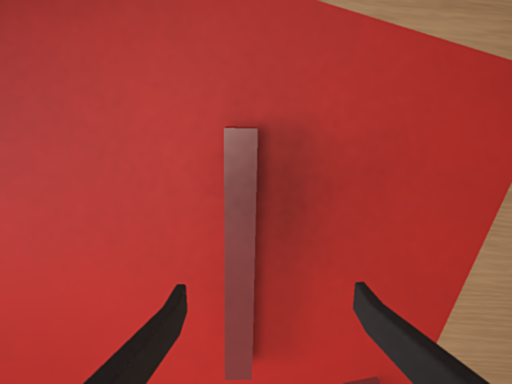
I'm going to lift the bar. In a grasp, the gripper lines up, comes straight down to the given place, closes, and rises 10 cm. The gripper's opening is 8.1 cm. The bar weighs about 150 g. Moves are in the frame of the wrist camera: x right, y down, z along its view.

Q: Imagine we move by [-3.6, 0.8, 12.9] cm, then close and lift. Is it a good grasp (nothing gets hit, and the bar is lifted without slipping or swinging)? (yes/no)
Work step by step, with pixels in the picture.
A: Open fingertips: [178, 258] and [268, 257]
Their height above the table: 0.8 cm
Way in: clear.
The fingers overlap it by 2.0 cm from their tips.
Width at the pads: 2.4 cm
Once gripped, the pads press on it head-on.
Weight: about 150 g
Center of mass: [239, 259], 0.1 cm horizontally from the middle of where it's gripped
The pads can hold that.
Answer: yes
